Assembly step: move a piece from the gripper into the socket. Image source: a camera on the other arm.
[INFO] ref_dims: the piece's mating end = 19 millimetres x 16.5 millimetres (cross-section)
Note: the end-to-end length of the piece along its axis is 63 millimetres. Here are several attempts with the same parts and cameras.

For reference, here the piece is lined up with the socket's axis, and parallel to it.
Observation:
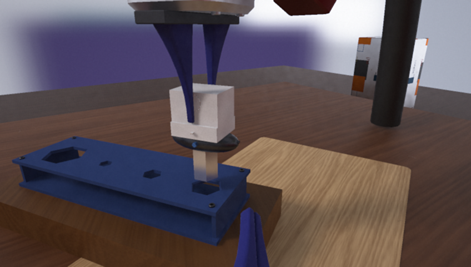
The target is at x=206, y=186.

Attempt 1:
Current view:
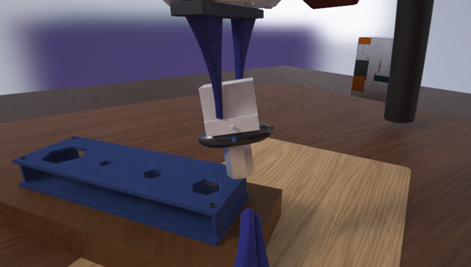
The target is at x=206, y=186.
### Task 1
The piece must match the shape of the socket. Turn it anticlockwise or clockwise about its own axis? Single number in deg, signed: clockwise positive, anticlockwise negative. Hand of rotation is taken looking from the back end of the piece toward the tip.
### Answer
20.9
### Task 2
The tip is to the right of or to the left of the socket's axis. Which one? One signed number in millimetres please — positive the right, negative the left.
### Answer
24.7
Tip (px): x=241, y=174
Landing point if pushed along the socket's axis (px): x=240, y=190

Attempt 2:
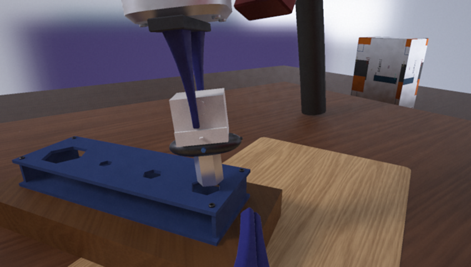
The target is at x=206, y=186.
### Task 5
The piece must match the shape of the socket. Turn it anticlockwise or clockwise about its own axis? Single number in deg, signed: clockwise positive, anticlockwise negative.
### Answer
23.4
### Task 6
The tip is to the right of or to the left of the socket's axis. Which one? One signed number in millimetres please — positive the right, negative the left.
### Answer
3.2
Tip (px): x=210, y=180
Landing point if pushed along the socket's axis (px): x=210, y=187

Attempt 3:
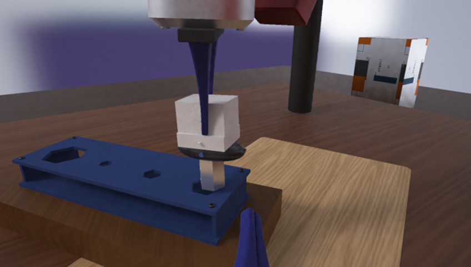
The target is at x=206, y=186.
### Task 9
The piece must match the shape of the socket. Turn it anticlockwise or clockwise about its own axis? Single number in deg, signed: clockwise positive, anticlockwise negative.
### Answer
2.1
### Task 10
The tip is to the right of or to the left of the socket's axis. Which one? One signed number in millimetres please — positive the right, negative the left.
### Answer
4.7
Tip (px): x=212, y=185
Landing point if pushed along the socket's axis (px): x=213, y=187

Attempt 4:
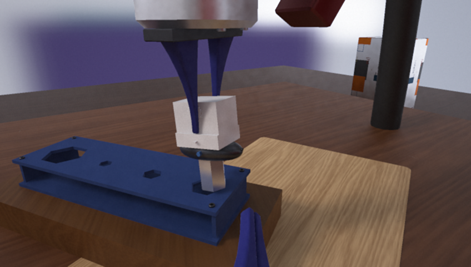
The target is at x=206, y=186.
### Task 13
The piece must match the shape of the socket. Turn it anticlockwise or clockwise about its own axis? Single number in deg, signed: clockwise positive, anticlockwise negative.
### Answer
-5.3
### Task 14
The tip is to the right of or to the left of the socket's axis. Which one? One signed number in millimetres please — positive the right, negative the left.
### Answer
5.5
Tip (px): x=214, y=186
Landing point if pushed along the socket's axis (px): x=214, y=187

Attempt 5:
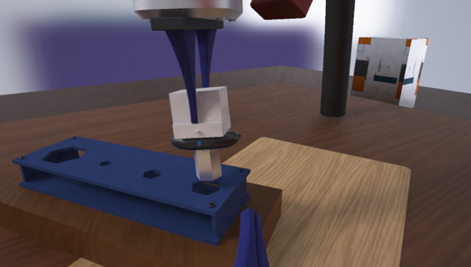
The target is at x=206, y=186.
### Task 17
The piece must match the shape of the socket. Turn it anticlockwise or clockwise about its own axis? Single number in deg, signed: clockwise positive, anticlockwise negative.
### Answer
13.6
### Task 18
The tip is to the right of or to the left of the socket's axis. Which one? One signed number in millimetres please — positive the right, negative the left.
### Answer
2.3
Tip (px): x=209, y=176
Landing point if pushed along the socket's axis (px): x=209, y=184

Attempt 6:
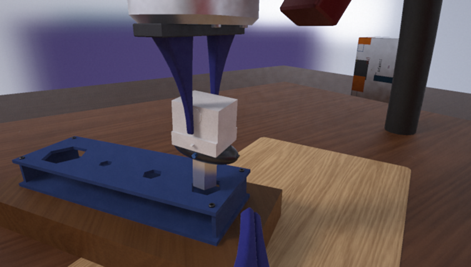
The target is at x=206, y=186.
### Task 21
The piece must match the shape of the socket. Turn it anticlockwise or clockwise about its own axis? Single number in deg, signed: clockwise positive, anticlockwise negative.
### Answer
-3.3
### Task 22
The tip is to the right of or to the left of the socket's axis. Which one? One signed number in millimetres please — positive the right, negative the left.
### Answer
-1.1
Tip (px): x=204, y=182
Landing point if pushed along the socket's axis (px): x=204, y=185

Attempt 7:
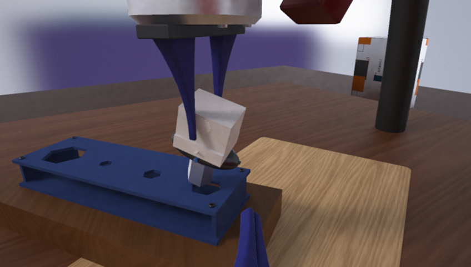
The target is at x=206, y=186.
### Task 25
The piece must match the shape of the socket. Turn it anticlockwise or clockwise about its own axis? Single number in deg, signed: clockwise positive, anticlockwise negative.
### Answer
3.0
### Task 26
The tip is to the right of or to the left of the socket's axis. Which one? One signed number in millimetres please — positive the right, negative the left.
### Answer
-5.0
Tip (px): x=199, y=177
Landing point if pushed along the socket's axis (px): x=199, y=184
